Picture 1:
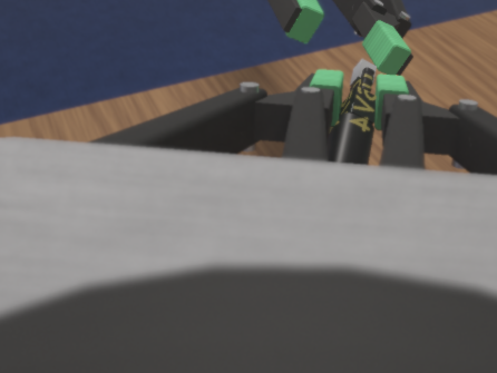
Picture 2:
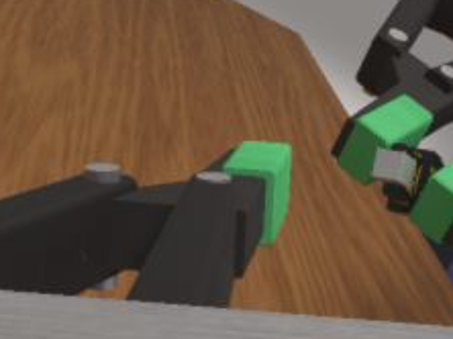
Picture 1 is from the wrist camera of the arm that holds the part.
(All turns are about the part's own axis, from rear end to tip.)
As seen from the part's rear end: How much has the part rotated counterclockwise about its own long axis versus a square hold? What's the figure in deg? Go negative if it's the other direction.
-26.9
